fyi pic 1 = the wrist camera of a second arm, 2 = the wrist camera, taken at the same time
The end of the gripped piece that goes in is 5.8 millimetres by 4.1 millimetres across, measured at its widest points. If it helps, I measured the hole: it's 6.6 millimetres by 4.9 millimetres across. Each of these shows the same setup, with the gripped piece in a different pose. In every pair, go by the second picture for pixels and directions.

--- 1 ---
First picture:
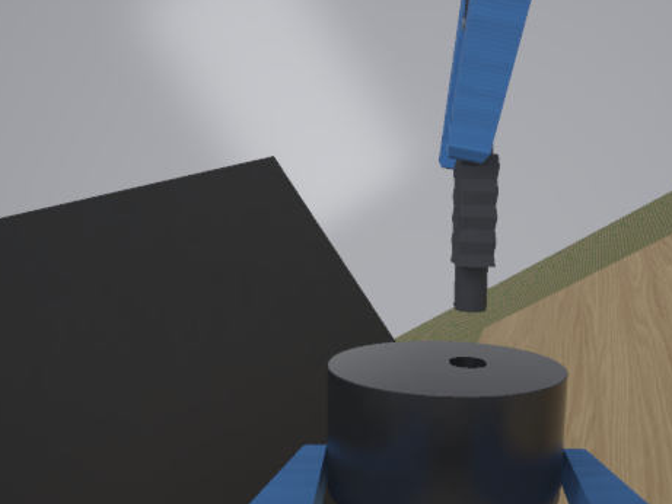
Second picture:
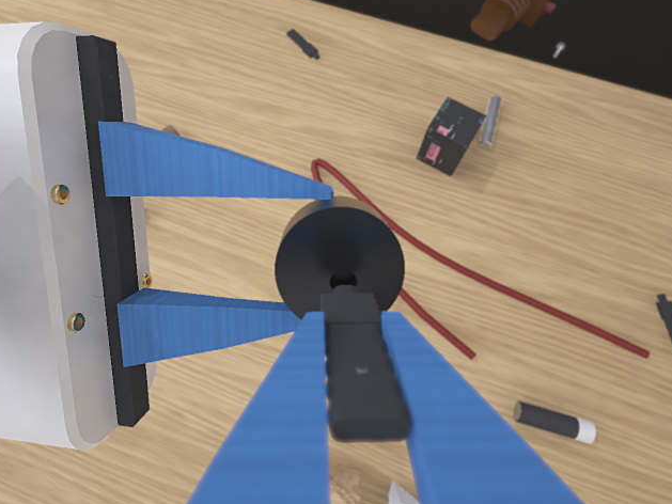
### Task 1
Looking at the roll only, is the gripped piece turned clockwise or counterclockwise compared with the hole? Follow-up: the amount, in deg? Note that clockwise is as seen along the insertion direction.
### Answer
0.0 deg
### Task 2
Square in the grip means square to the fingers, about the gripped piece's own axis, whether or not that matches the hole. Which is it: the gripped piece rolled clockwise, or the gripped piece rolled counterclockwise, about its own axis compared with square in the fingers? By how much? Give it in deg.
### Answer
0.0 deg
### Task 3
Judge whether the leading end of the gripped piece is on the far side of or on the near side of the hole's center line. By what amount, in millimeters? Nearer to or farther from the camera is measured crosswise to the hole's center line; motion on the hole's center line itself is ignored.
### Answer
0 mm
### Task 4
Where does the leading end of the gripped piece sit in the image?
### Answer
(345,293)
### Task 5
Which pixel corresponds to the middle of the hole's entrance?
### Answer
(343,282)

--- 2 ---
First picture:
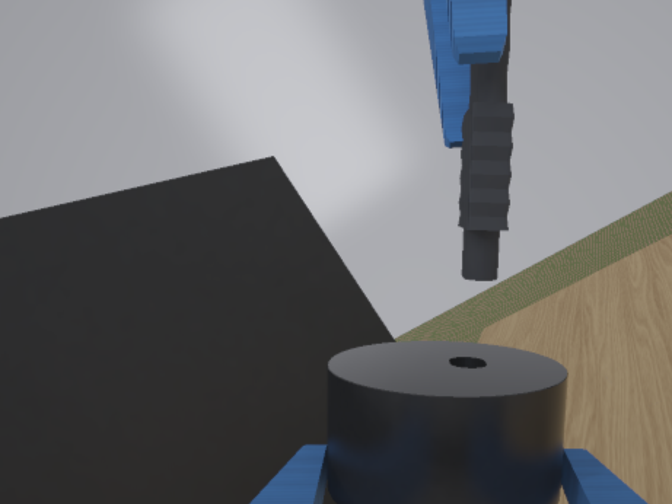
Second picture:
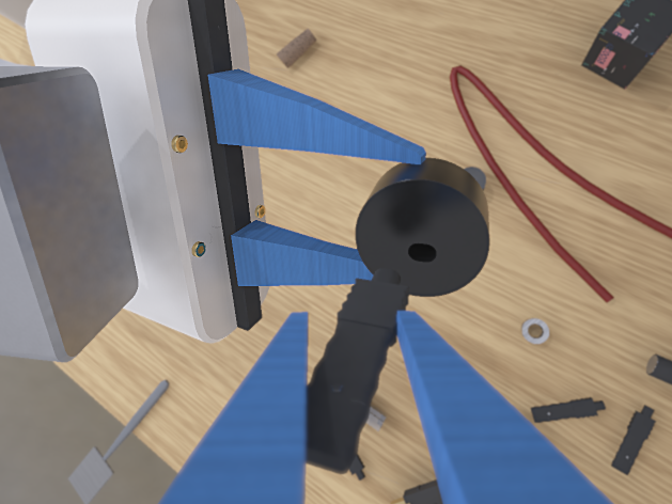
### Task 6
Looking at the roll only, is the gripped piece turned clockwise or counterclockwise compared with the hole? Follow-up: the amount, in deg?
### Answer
0.0 deg
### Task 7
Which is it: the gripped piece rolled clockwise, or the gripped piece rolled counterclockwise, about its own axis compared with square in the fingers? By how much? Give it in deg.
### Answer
counterclockwise, 2.4 deg
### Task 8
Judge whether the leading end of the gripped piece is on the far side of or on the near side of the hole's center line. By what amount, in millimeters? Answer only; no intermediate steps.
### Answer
far side, 1 mm
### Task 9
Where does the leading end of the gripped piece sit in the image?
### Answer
(387,276)
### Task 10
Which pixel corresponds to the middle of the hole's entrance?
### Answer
(422,252)

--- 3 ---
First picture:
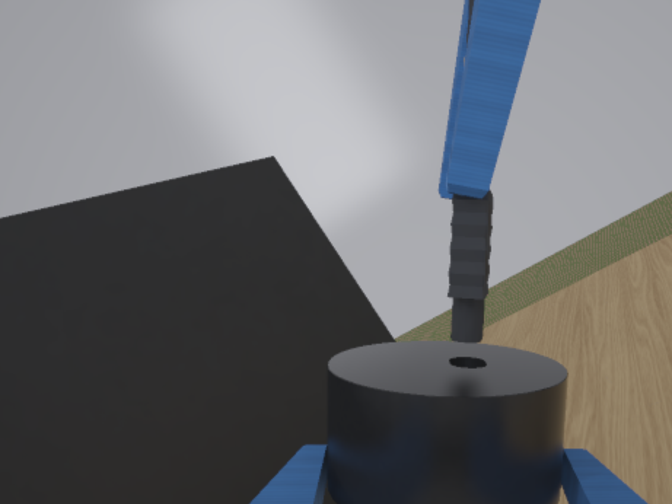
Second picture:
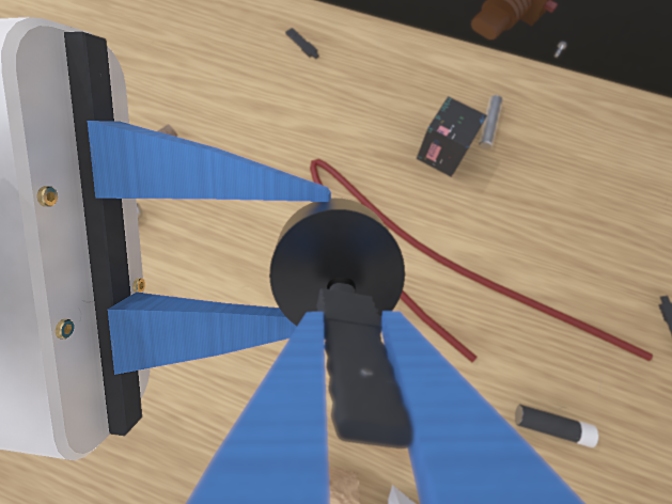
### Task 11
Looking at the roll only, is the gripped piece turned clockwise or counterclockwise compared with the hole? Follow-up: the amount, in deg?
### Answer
clockwise, 11.2 deg
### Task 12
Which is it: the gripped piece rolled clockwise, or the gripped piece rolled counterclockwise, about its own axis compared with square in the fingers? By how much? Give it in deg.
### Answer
clockwise, 11.2 deg
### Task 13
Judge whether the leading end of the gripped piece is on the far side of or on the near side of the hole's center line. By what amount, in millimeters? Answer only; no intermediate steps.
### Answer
0 mm
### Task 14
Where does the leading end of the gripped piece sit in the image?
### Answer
(342,291)
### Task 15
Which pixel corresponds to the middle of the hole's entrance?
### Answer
(341,287)
